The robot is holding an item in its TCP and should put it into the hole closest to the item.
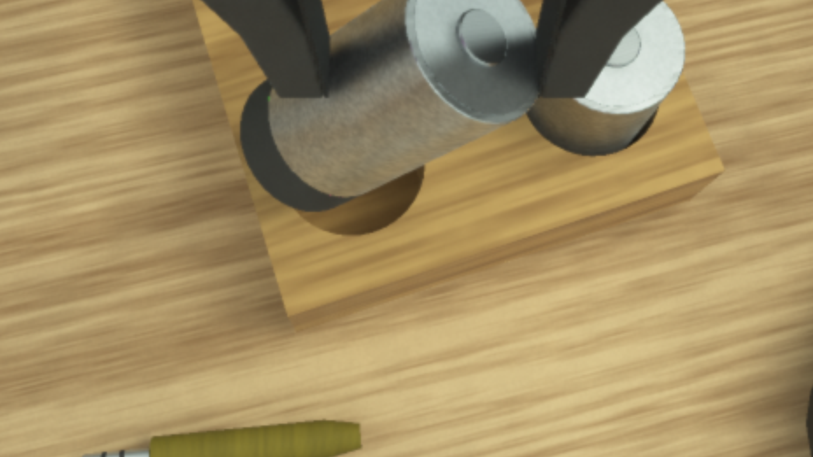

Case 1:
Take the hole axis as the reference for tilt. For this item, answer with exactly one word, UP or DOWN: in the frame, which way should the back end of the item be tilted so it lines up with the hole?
DOWN

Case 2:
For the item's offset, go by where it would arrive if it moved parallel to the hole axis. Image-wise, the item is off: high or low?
Low

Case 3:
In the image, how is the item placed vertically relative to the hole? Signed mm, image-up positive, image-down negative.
-1.1 mm

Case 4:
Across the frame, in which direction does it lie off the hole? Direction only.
left

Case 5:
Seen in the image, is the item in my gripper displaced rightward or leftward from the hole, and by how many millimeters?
Leftward, 8.2 mm

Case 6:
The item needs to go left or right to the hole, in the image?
Right

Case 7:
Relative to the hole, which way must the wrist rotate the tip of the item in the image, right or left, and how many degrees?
Right, 33.8 degrees

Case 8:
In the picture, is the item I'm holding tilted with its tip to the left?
Yes

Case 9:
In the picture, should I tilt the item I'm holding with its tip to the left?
No
